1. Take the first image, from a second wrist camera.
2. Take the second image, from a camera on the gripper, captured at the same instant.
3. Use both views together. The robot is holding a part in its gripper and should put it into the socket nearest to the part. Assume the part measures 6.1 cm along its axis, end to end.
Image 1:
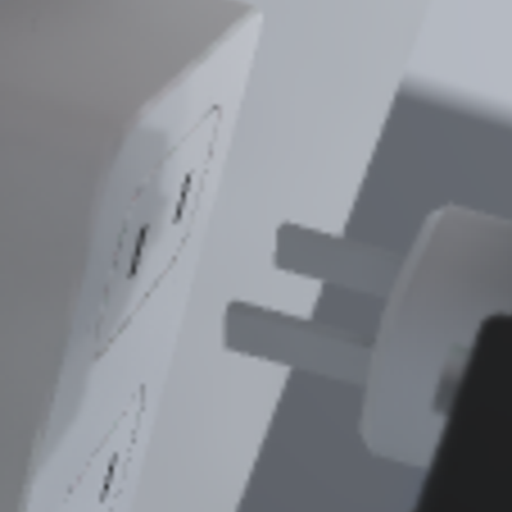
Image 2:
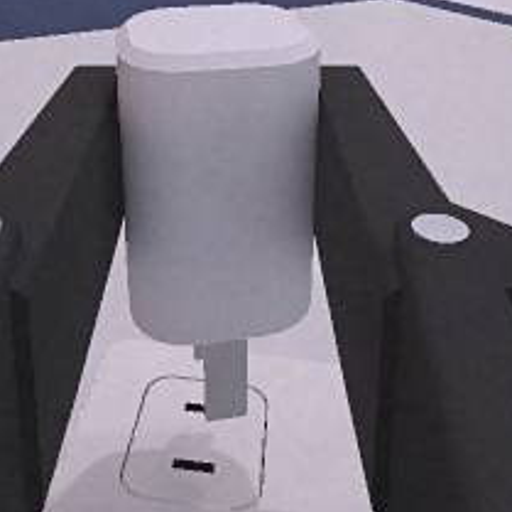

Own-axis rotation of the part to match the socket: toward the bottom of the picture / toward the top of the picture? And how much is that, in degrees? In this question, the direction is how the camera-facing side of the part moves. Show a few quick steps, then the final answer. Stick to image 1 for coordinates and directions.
Across its leading end, its midline runs from (222, 328) to (279, 239)
Matched to the socket, that would run from (224, 314) to (277, 253)
So it's rolled about 16° toward the bottom of the picture
Final answer: 16° up
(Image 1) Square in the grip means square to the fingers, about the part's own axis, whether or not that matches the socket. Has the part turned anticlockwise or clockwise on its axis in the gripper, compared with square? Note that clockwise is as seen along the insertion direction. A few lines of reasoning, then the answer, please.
Across its leading end, its midline runs from (222, 328) to (279, 239)
Square in the fingers, that would run from (223, 319) to (278, 248)
So it's rolled about 10° anticlockwise
Final answer: anticlockwise
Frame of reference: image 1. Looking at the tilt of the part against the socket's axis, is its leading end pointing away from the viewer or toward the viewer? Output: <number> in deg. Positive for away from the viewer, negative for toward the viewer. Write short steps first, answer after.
If it were straight, the part would be seen about 82° from end-on
It's seen about 76° from end-on
Its back end leans 82 - 76 = 6° toward the viewer, so its leading end points away from the viewer
Final answer: +6
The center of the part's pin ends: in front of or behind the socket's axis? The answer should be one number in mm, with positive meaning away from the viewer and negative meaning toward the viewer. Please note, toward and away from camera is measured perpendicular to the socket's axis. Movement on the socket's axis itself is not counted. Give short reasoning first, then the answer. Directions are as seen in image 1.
Image 1: leading end at (252, 282), socket at (161, 224)
Image 2: leading end at (218, 385), socket at (199, 435)
Let g be the gap along the axis, d the offset away from image 1's camera, and s the offset downward in image 1
s ≈ 3.4 mm
In image 1 it looks 11.3 mm out along the axis: 0.98 g + 0.21 d = 11.3
In image 2 it looks 2.6 mm across the axis (right is positive): 0.61 d + 0.79 s = 2.6
Solving: g = 11.6 mm, d = -0.1 mm
Final answer: -0.1
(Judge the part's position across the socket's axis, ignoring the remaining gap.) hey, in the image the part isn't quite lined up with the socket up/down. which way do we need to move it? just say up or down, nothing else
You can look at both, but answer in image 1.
up
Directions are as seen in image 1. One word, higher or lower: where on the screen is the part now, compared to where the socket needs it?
lower
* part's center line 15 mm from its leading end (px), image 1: (380, 317)
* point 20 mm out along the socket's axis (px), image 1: (336, 272)
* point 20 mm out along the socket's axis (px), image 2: (206, 329)
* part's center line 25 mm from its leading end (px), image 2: (217, 251)
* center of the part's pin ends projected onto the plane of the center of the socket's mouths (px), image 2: (214, 447)
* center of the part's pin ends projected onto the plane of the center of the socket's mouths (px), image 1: (148, 253)
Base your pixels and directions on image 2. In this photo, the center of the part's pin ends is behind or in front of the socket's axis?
in front
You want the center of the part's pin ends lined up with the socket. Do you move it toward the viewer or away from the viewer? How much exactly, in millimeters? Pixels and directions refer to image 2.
2.2 mm away
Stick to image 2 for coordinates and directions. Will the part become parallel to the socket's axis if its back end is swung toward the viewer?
no
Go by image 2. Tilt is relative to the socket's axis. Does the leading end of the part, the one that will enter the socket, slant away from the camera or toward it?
away
